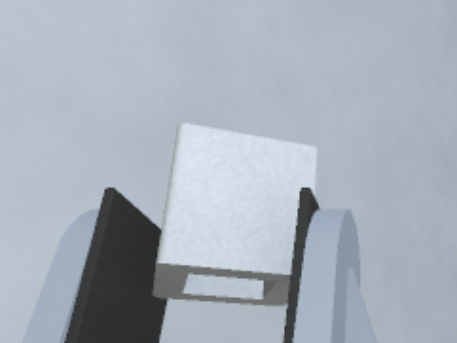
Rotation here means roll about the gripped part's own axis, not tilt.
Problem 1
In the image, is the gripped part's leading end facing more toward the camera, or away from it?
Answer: away

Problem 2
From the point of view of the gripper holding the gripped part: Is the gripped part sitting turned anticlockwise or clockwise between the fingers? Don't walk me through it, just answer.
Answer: clockwise

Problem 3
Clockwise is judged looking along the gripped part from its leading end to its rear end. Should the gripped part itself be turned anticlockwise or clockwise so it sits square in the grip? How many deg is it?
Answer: 26° clockwise

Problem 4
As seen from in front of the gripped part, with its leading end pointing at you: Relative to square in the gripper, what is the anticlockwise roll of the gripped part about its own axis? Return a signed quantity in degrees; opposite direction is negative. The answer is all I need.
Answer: 26
